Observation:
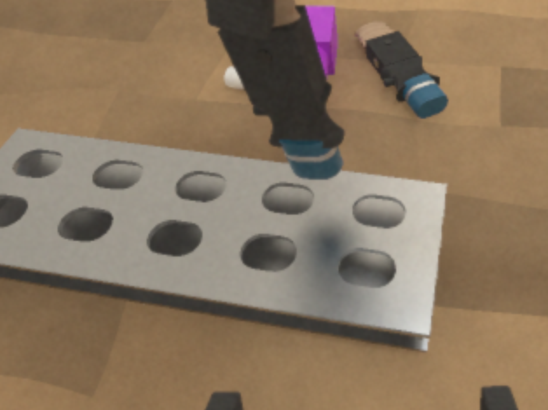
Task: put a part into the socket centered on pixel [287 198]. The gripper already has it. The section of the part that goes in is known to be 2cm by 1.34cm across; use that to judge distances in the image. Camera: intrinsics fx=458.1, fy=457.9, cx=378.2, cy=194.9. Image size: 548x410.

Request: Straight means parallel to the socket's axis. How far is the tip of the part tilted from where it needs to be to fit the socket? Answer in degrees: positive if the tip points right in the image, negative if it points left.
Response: +7°
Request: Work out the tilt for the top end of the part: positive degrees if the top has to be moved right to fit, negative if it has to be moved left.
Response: +7°
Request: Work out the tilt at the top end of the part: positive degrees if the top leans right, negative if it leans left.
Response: -7°
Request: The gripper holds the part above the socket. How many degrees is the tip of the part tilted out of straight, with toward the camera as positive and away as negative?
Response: +4°
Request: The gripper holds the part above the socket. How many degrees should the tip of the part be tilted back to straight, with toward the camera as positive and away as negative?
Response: -4°
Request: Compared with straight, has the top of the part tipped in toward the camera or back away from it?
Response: It has tipped 4 degrees back away from the camera.
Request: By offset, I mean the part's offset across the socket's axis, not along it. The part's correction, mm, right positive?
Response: -14.8 mm
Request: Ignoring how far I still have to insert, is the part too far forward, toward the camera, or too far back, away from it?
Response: It's too far forward.
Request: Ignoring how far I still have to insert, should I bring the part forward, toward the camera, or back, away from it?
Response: I should bring it back.
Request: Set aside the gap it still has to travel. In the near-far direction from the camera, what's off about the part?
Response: It's too near the camera.
